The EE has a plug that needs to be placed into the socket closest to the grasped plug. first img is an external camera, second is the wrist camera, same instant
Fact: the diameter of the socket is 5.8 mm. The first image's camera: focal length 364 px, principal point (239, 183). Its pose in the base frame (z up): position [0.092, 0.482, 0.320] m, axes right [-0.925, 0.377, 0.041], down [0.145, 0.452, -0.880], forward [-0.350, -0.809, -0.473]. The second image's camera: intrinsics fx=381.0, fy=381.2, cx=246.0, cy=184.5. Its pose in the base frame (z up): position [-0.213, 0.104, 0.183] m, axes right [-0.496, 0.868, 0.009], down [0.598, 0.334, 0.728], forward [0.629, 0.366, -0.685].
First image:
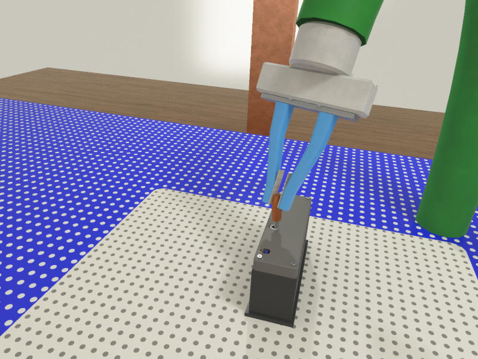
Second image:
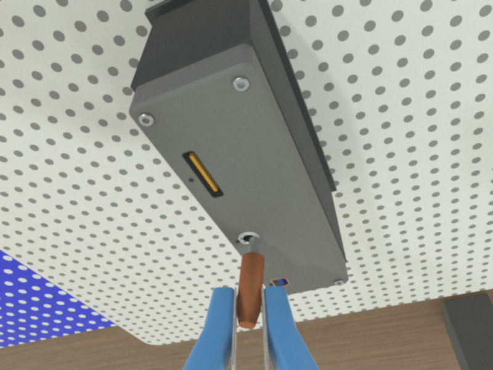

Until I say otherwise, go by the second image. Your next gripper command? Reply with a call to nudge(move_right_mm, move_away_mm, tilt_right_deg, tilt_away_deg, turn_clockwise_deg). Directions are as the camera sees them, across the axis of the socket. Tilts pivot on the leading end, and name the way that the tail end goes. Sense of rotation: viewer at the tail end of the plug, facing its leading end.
nudge(-2.9, 0.0, 6, 0, 0)
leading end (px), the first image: (276, 227)
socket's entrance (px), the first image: (274, 227)
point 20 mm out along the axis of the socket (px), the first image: (275, 212)
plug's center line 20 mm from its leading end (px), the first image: (276, 212)
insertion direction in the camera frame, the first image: [-0.04, 0.88, 0.47]
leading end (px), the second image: (255, 238)
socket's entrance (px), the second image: (248, 238)
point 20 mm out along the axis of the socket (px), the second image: (249, 275)
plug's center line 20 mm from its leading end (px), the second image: (251, 276)
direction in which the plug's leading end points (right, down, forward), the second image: [0.09, -0.72, 0.68]
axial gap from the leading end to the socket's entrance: 0.3 mm
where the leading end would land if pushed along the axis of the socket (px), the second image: (255, 238)
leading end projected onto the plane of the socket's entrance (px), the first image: (276, 228)
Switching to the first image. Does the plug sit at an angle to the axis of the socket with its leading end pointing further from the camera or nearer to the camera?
nearer
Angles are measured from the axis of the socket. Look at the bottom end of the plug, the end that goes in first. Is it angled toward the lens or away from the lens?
toward
